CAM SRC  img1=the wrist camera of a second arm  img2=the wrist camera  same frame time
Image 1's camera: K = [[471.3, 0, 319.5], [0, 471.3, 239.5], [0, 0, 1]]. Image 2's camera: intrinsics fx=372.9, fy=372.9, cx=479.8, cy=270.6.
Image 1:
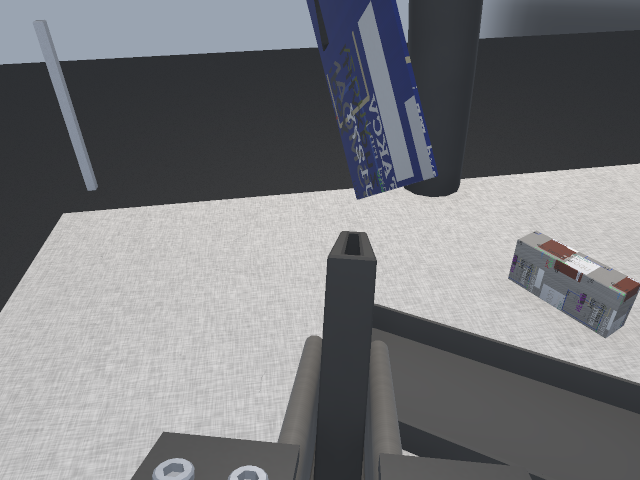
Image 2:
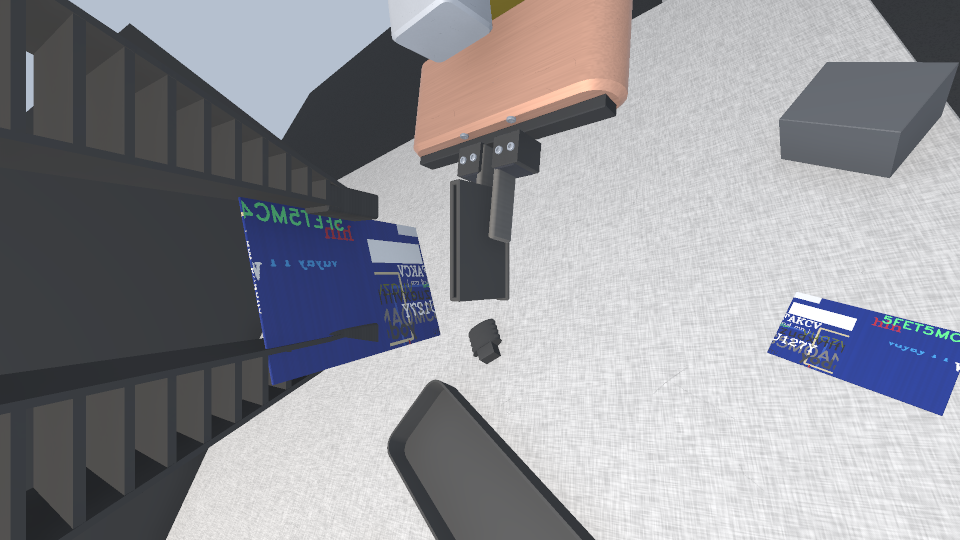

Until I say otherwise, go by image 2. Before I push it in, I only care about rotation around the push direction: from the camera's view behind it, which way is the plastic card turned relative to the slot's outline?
Counterclockwise

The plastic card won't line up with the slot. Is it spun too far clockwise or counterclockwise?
It's spun 16° too far counterclockwise.

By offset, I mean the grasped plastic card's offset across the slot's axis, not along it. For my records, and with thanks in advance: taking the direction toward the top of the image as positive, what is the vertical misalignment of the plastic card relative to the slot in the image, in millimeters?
-20 mm

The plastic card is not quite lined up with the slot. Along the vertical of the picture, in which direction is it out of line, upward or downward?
Downward

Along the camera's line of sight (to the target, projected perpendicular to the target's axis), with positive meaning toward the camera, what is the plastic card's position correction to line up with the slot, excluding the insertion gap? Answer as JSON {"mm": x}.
{"mm": 7}

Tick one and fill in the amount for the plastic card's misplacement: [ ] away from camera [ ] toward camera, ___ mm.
Away from camera, 7 mm

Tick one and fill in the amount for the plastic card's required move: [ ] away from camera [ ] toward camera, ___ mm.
Toward camera, 7 mm

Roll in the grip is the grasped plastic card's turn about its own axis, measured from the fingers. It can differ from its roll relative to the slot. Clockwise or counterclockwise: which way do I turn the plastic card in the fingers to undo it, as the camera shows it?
clockwise

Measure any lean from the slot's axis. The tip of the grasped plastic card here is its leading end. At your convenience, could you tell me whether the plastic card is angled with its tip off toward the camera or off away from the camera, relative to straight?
Away

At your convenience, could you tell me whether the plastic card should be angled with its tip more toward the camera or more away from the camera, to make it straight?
Toward

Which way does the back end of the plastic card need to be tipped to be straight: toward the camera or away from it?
The back end needs to be tipped away from the camera.
